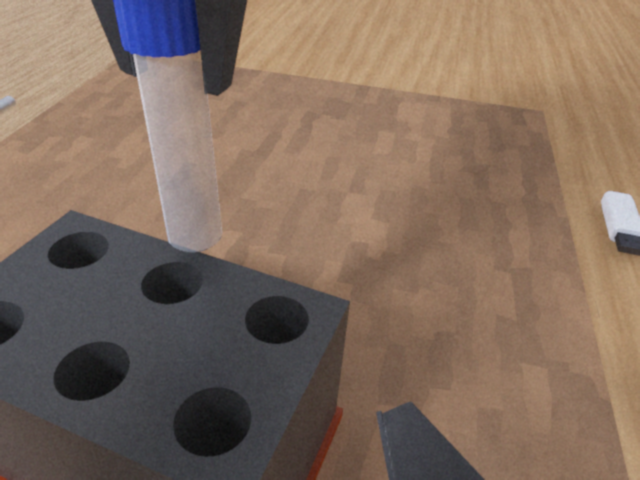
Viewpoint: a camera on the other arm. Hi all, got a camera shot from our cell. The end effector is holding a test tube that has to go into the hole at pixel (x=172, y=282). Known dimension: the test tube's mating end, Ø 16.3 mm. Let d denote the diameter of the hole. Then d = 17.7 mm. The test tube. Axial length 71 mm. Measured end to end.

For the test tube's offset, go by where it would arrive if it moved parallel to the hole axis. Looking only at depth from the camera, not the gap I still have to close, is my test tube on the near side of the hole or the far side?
It's on the far side.
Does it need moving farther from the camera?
No.
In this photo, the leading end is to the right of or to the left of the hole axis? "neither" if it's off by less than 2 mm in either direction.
right
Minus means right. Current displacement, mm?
-8.7 mm
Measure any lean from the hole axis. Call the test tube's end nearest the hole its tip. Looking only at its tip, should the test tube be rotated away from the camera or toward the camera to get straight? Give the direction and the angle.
Away from the camera, 2°
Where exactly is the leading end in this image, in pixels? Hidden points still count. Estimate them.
[195, 237]
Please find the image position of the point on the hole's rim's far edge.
[169, 262]
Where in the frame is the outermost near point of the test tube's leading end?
[198, 251]
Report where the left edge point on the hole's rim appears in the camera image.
[140, 287]
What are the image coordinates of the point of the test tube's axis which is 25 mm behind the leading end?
[185, 166]
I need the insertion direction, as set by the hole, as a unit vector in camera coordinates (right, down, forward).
[-0.05, 0.77, 0.64]
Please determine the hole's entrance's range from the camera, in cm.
16.1 cm
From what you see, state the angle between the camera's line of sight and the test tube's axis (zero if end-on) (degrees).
53
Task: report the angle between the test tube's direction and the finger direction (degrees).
2
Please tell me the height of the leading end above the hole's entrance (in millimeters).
5.6
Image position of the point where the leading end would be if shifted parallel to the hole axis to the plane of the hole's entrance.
[197, 251]
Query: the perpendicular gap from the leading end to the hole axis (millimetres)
15.1
